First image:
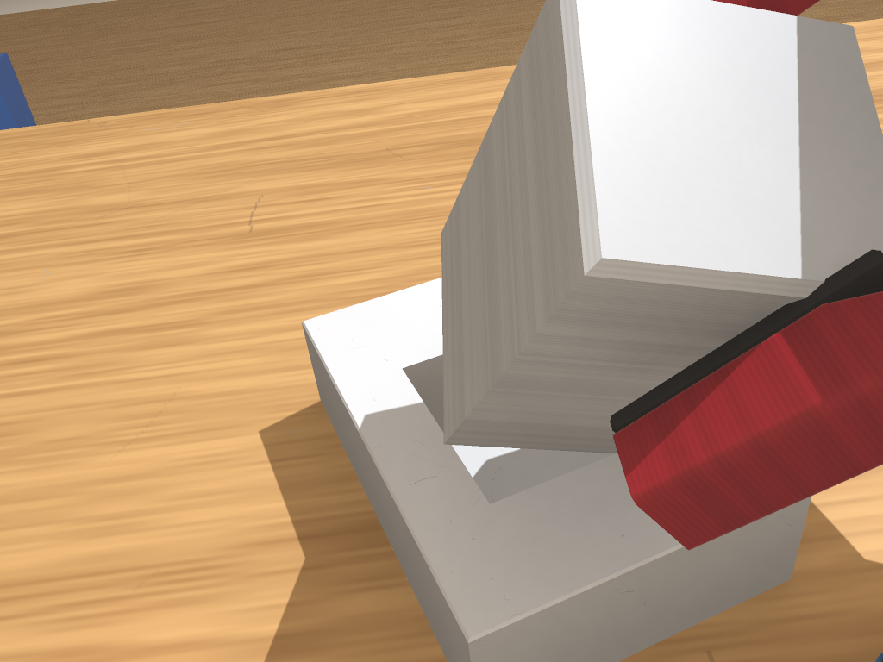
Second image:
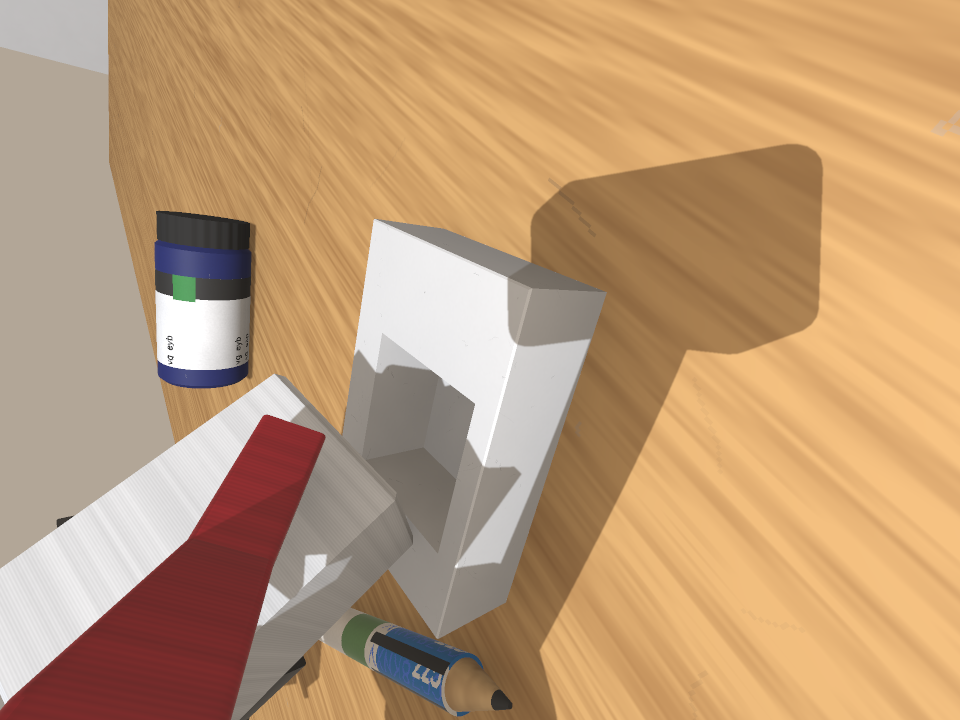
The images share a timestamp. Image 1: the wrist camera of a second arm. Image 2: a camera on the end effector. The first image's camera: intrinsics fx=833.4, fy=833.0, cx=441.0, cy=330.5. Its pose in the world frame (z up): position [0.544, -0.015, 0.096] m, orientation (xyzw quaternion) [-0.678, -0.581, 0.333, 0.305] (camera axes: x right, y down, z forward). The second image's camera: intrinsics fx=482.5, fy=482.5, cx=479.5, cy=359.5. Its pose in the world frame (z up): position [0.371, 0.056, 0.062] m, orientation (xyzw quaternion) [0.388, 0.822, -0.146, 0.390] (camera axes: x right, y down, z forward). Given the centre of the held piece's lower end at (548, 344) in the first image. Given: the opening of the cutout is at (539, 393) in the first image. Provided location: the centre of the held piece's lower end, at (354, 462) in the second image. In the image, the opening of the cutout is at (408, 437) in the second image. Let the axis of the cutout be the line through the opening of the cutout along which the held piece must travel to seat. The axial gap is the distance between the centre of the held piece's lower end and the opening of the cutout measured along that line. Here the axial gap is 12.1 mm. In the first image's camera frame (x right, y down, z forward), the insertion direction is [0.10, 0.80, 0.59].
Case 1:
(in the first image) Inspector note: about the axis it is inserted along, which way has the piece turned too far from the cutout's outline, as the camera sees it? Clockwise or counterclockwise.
clockwise
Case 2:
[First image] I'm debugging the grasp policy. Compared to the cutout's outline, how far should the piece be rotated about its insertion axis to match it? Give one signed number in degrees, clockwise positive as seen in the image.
-21°
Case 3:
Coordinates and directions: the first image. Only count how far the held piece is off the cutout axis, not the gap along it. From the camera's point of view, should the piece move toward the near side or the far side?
Toward the far side.
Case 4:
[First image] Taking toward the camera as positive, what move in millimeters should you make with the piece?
-2.9 mm
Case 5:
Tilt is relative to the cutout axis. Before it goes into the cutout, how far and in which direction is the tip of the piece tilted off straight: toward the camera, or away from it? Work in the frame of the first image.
29° away from the camera
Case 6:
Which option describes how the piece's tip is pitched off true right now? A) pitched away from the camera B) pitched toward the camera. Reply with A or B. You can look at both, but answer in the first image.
A
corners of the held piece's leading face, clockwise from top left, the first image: (447, 243), (633, 263), (655, 450), (450, 438)
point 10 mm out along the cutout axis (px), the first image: (537, 344)
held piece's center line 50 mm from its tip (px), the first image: (726, 146)
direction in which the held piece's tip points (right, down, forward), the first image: [-0.22, 0.39, 0.89]
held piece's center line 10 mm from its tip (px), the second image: (312, 498)
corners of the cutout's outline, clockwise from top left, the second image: (382, 332), (475, 403), (437, 553), (361, 460)
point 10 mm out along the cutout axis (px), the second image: (366, 445)
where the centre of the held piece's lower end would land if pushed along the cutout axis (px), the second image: (406, 450)
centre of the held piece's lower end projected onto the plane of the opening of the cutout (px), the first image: (550, 405)
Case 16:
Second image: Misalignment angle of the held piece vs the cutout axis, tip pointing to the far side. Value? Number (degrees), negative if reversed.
-18
